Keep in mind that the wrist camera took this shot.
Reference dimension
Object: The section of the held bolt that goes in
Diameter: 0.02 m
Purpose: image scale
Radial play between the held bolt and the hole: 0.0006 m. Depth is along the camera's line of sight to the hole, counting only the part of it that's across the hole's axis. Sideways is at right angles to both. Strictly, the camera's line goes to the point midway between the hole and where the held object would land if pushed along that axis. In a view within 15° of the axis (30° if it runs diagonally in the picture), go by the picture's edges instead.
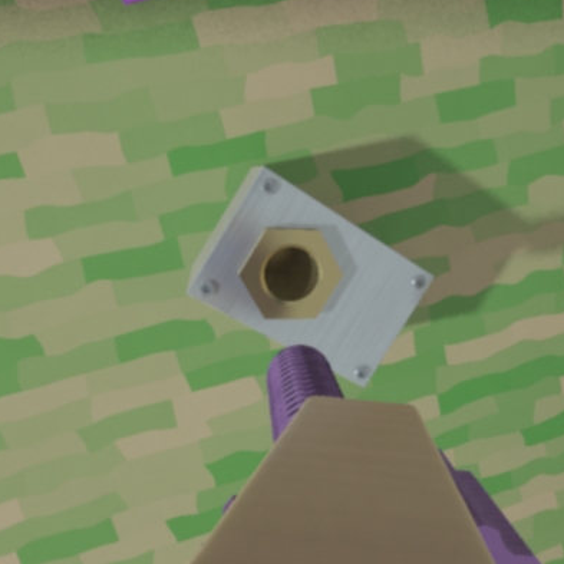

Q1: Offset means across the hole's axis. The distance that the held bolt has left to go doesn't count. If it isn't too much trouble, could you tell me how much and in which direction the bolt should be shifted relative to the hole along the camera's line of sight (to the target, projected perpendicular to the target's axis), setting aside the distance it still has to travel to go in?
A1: 18.0 mm toward the camera
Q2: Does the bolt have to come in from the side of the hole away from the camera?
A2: Yes
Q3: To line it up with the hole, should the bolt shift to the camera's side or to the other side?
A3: the camera's side
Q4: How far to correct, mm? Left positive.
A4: -13.6 mm
